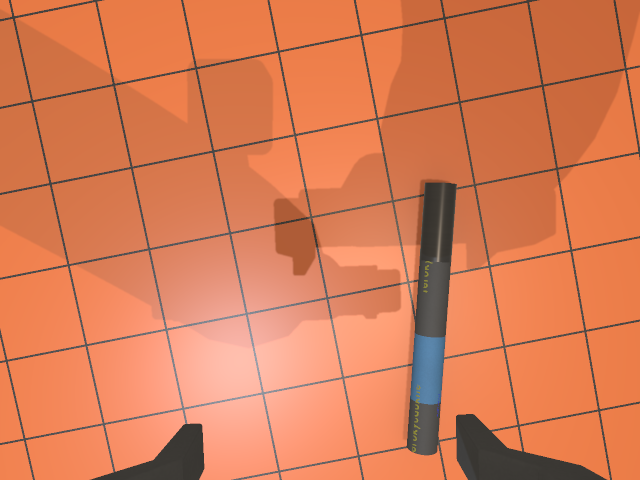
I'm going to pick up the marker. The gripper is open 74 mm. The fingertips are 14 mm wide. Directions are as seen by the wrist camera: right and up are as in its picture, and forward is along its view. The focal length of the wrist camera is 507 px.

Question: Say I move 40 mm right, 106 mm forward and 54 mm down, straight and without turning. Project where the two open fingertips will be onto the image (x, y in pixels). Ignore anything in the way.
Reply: [331, 468] and [479, 463]

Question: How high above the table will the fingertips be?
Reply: 23 mm

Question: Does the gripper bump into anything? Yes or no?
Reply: No

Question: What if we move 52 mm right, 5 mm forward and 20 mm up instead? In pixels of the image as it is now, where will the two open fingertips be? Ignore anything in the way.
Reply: [378, 373] and [624, 364]
